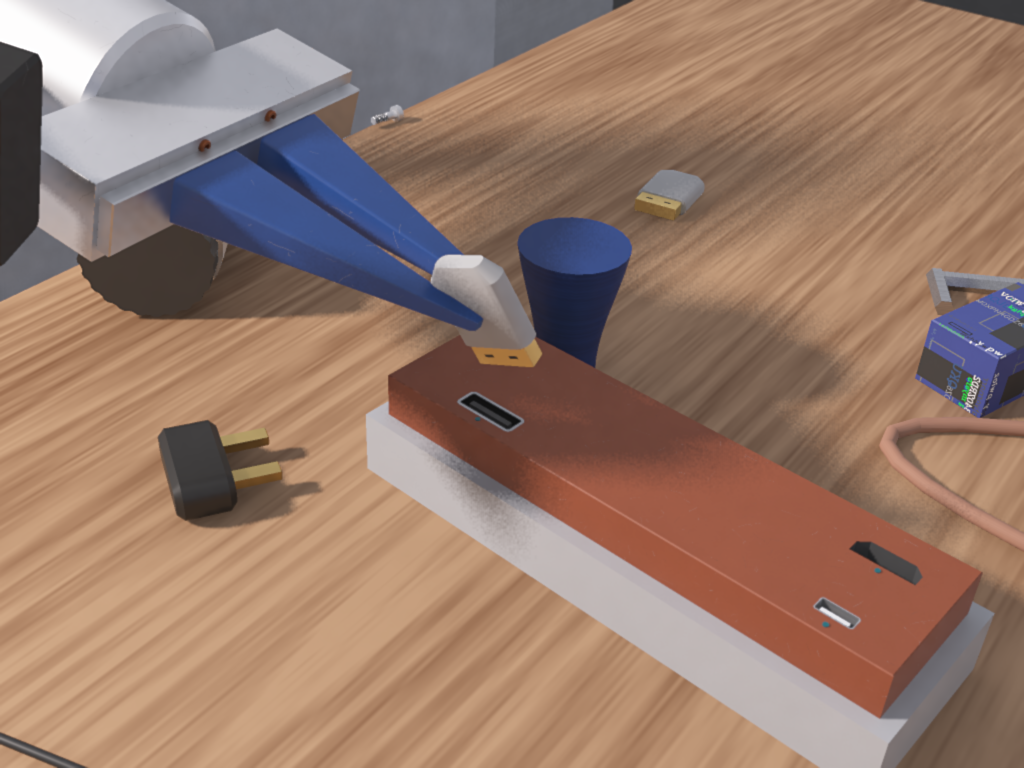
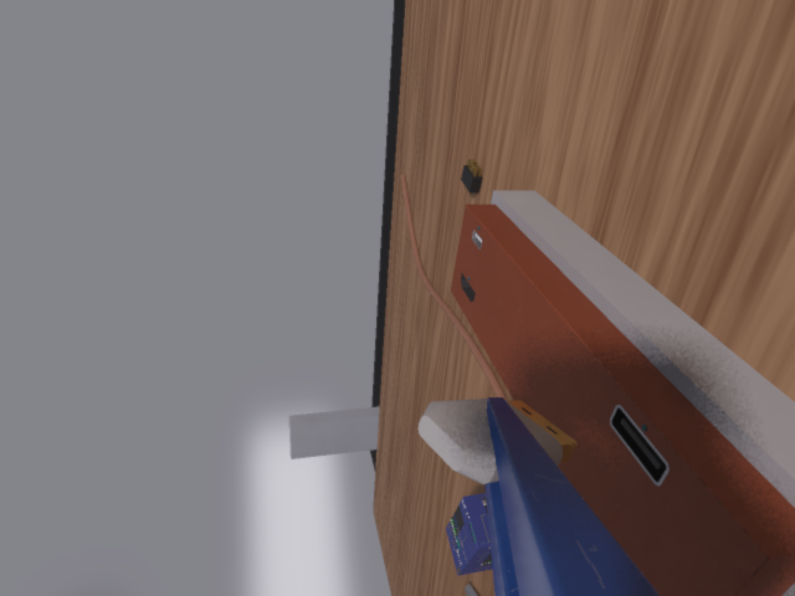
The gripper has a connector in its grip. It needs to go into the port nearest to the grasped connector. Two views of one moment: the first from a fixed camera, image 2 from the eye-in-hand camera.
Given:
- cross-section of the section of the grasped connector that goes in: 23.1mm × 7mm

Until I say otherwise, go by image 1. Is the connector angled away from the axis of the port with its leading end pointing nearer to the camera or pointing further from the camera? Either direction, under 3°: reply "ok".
Further

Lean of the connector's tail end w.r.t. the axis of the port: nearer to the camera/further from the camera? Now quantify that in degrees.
Nearer, 4°

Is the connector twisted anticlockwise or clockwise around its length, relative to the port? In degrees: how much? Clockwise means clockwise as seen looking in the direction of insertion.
Anticlockwise, 11°

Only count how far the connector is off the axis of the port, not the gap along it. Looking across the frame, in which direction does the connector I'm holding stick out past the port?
To the right.

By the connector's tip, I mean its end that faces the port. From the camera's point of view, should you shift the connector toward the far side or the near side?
The far side

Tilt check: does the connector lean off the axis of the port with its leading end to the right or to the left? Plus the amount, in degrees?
Right, 25°

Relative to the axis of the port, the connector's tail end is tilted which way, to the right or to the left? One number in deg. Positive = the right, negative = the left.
-25

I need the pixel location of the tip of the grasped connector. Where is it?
[511, 358]

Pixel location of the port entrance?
[490, 411]

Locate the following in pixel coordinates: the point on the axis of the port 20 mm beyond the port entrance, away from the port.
[492, 365]

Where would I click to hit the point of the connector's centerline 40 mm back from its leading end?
[462, 269]

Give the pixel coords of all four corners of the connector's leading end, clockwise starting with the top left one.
[489, 350], [543, 353], [533, 367], [479, 363]

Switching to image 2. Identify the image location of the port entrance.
[637, 443]

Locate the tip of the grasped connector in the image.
[543, 429]

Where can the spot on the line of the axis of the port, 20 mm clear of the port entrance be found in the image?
[579, 450]

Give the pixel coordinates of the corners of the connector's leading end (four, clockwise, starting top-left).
[520, 399], [578, 442], [568, 462], [512, 417]

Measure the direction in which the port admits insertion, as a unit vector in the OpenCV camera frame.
[0.97, -0.04, 0.23]

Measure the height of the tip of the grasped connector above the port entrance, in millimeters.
27.6 mm

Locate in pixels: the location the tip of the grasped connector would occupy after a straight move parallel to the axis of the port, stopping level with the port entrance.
[620, 420]

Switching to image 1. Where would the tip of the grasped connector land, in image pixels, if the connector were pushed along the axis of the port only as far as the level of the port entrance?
[508, 422]
